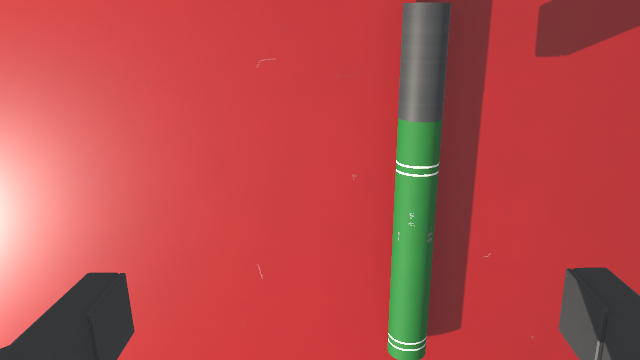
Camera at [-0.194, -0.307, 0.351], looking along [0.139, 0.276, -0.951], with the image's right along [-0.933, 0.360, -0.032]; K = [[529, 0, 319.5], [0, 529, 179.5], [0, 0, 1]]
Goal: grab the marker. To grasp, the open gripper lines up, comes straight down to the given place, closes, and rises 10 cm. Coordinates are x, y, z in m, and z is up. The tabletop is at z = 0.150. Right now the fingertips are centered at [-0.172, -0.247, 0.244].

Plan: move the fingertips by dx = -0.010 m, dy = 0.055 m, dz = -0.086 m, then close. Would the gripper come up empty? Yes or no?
No

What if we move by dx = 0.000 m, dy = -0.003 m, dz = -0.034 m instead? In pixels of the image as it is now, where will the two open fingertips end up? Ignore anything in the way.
[168, 231] and [510, 227]

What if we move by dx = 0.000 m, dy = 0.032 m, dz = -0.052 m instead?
[229, 299] and [521, 297]

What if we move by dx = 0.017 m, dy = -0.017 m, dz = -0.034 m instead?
[94, 211] and [438, 206]

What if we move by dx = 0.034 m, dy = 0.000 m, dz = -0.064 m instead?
[113, 236] and [392, 233]

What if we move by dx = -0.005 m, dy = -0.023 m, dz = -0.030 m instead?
[149, 168] and [515, 161]
